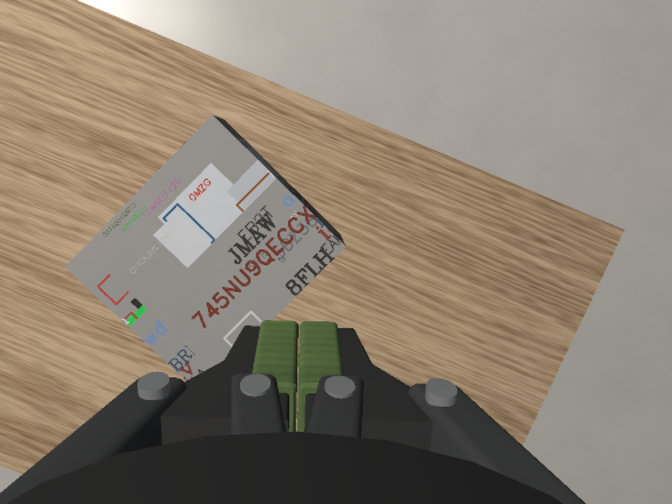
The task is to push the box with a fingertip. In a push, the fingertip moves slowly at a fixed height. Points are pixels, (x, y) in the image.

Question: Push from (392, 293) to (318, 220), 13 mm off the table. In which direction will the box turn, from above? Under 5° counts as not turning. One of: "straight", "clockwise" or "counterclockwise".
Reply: counterclockwise
